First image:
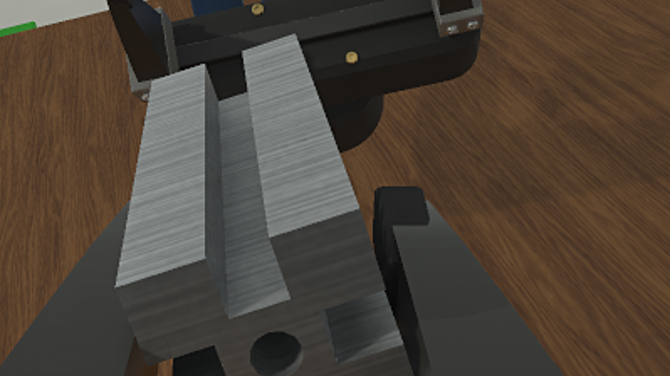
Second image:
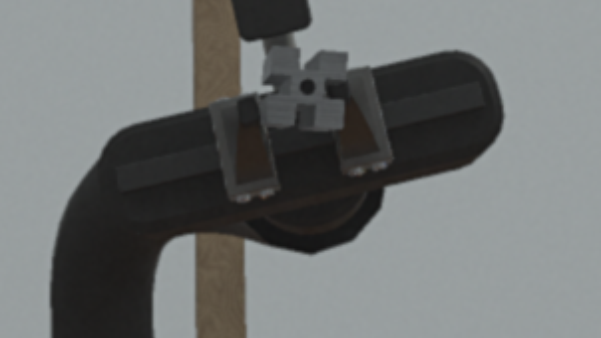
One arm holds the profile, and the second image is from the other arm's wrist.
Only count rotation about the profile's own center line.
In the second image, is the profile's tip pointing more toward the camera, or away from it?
Toward

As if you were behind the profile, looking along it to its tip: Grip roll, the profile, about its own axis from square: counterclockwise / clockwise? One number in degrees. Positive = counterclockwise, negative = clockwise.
18

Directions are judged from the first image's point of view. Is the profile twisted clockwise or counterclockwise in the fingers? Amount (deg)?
18° counterclockwise

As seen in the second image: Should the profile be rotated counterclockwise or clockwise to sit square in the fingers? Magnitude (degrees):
18° counterclockwise

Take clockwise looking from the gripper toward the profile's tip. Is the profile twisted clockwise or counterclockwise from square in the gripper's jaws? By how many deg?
18° counterclockwise
